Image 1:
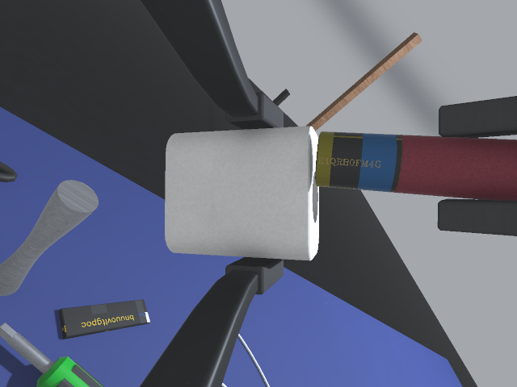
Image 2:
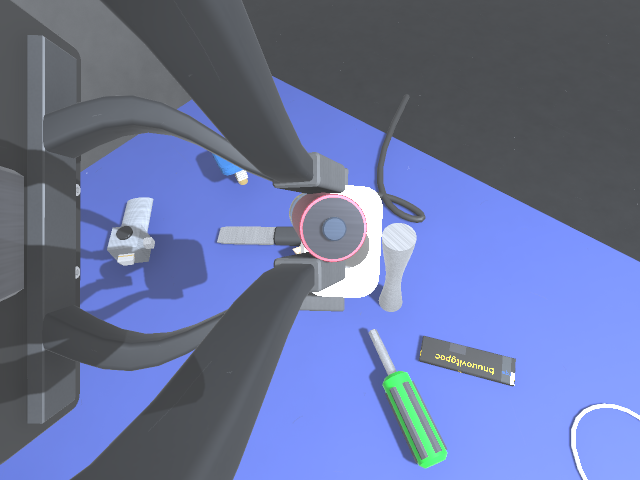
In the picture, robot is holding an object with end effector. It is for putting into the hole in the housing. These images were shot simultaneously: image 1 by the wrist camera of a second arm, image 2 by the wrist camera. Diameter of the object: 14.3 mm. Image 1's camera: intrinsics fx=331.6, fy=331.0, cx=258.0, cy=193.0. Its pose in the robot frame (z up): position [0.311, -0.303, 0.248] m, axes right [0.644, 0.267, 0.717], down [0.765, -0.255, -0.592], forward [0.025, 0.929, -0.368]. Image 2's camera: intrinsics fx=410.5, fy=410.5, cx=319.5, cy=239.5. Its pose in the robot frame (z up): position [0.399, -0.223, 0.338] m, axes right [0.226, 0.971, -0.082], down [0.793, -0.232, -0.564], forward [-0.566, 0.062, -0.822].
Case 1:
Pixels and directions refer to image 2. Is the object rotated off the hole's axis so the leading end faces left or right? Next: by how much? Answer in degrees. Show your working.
Leading end at (310, 213)
50 mm back along its center line: (333, 228)
If it were straight, that would be at (323, 207)
The difference has a component of 10.4 px right
At about 4.84 px/mm, that's 10.4 / 4.84 = 2.1 mm
Its rear end leans asin(2.1 / 50) = 2° that way, so its leading end points left
Final answer: Left, 2°
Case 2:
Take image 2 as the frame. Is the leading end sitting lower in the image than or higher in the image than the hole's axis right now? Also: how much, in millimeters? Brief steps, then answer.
Leading end at (310, 213), hole at (346, 244)
Gap along the axis ≈ 2.0 mm
Pushed straight in, it lands at (310, 213)
Its miss has a component of 31.5 px toward the top of the picture
Scale that way ≈ 3.0 px/mm
Offset = 31.5 / 3.0 = 10.5 mm
Final answer: Higher, 10.5 mm
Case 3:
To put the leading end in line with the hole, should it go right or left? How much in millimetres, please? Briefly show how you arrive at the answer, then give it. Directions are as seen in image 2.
Leading end at (310, 213), hole at (346, 244)
Gap along the axis ≈ 2.0 mm
Pushed straight in, it lands at (310, 213)
Its miss has a component of 36.3 px left
Scale that way ≈ 2.99 px/mm
Offset = 36.3 / 2.99 = 12.1 mm
Final answer: Right, 12.1 mm
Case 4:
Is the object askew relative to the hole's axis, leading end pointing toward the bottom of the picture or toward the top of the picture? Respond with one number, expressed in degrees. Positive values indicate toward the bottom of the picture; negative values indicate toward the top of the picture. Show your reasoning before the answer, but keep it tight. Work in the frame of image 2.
Leading end at (310, 213)
50 mm back along its center line: (333, 228)
If it were straight, that would be at (323, 207)
The difference has a component of 21.0 px toward the bottom of the picture
At about 4.86 px/mm, that's 21.0 / 4.86 = 4.3 mm
Its rear end leans asin(4.3 / 50) = 5° that way, so its leading end points toward the top of the picture
Final answer: -5
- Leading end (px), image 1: (317, 159)
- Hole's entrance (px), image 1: (315, 197)
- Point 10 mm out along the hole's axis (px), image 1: (350, 197)
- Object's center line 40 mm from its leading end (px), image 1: (490, 169)
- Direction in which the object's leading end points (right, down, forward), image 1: [-0.97, -0.09, 0.23]
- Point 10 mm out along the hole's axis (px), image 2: (351, 246)
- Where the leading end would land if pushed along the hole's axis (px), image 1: (310, 159)
